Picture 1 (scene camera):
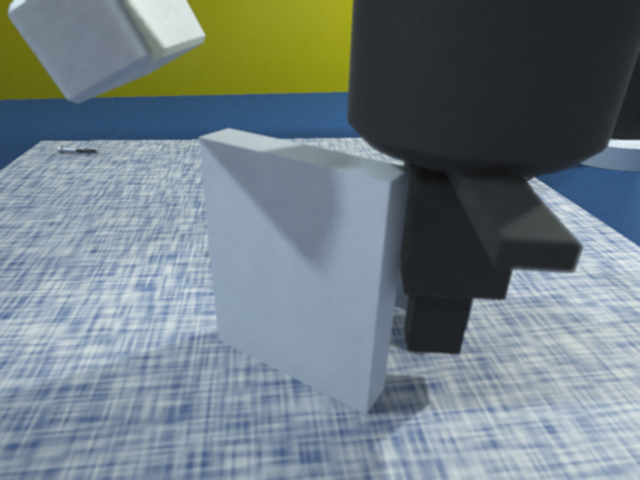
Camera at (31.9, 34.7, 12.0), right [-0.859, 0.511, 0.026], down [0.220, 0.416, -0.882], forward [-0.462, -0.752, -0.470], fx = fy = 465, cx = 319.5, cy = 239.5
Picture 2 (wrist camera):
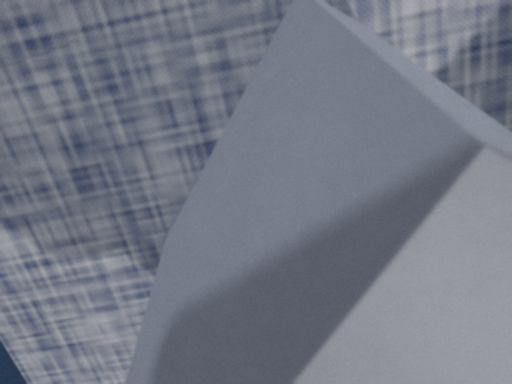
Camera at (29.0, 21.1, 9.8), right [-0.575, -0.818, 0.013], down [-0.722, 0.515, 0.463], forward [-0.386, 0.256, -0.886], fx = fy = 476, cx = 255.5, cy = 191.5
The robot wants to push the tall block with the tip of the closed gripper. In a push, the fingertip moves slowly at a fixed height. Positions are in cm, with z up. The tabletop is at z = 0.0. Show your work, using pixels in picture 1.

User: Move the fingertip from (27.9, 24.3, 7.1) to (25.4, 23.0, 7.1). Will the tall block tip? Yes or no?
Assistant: Center of mass: (296, 270)
Path: (242, 205) to (303, 175)
The push is 7.1 cm up, and the edge of the base is 0.7 cm past the center of mass.
Tipping takes table friction over about 0.1, and most tables have more.
Answer: Yes
